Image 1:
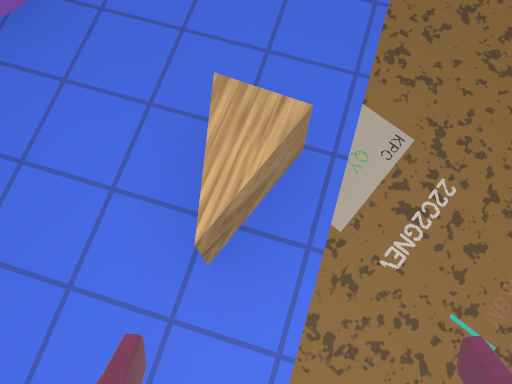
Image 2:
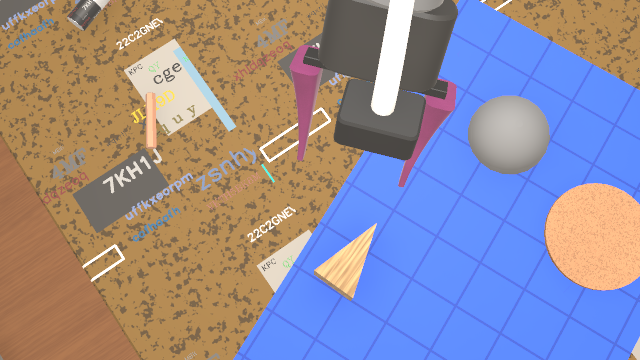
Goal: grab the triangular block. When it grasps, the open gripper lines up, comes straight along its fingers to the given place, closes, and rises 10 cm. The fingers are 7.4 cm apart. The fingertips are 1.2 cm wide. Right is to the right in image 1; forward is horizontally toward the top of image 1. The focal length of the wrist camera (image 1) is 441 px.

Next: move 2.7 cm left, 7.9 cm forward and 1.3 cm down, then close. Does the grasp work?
No

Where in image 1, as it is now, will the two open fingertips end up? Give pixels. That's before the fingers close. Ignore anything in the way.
(90, 89) and (320, 89)

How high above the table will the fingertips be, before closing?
4.4 cm
